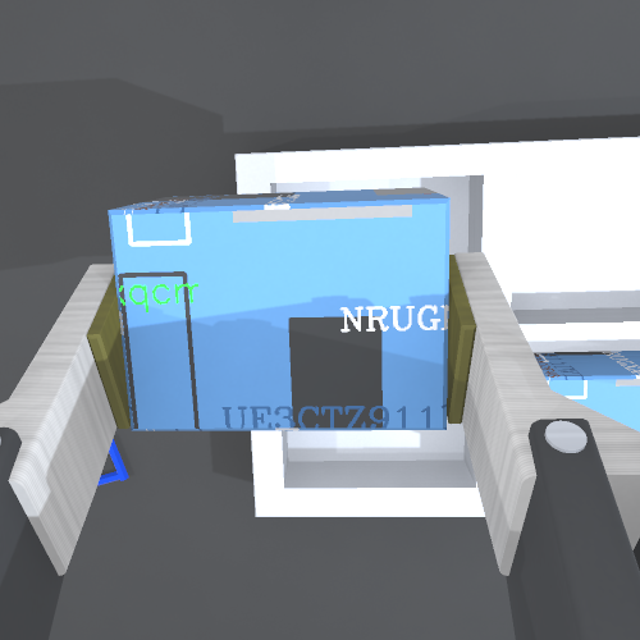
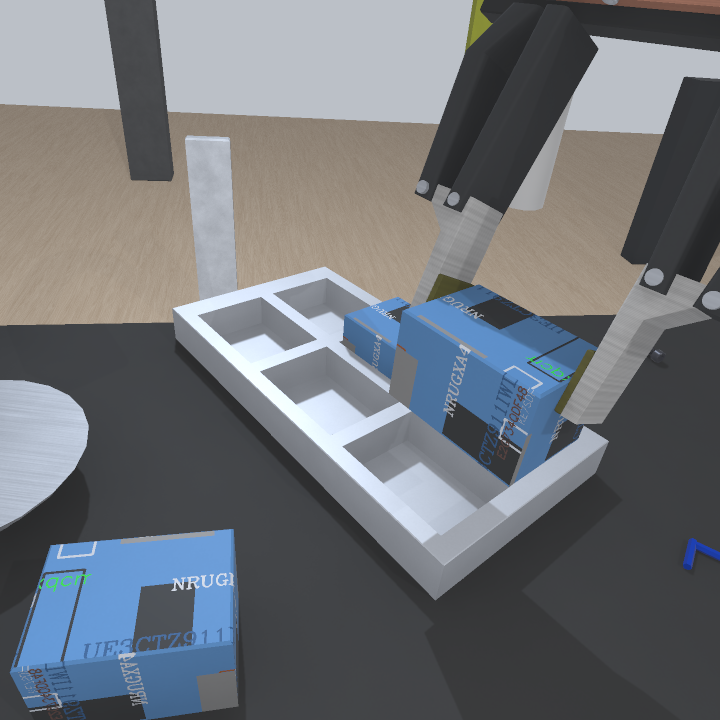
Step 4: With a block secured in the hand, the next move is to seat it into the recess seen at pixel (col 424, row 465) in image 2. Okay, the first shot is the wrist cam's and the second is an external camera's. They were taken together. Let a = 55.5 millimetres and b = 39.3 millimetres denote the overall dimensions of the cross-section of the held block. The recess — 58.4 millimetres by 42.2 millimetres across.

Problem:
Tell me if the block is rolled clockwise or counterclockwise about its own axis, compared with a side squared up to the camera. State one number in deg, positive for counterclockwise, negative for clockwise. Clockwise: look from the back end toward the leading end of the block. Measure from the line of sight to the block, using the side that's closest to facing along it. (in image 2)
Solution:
-30
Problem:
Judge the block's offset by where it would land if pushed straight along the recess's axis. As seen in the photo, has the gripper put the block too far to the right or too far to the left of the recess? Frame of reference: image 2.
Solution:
It has put it too far to the right.
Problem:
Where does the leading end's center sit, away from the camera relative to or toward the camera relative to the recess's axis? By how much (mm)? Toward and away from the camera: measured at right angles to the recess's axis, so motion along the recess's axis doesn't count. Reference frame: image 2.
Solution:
Toward, 11.6 mm
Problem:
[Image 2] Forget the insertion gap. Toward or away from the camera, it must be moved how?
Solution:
Away from the camera
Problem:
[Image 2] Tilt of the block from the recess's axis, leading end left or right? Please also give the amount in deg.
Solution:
Left, 2°
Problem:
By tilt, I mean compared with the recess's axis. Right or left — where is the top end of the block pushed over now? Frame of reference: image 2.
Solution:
It is pushed over to the right.
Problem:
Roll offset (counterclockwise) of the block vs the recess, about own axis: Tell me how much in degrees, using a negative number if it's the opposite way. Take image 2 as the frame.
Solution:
0
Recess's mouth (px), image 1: [376, 255]
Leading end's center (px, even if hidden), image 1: [296, 281]
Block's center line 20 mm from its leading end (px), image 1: [288, 301]
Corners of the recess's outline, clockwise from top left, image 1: [270, 183], [483, 174], [480, 325], [277, 329]
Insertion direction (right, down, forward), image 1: [0.07, -0.21, 0.97]
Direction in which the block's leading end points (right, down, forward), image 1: [0.09, -0.23, 0.97]
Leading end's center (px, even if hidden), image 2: [480, 417]
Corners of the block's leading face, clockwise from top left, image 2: [391, 395], [459, 364], [574, 440], [507, 486]
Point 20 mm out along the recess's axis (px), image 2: [431, 429]
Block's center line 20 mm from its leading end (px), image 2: [493, 372]
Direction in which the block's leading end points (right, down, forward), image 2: [-0.10, 0.82, 0.56]
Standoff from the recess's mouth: 40.4 mm
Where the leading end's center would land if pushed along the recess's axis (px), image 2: [460, 495]
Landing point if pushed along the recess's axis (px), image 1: [304, 256]
